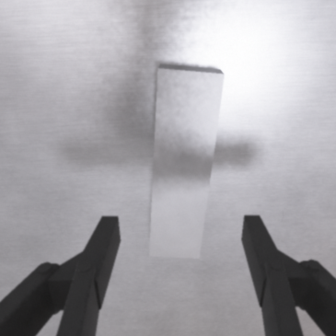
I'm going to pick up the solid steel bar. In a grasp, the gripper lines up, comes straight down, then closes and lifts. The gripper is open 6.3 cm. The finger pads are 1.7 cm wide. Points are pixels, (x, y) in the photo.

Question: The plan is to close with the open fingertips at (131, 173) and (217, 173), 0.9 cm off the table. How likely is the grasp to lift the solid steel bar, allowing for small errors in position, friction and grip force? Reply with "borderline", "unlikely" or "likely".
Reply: likely
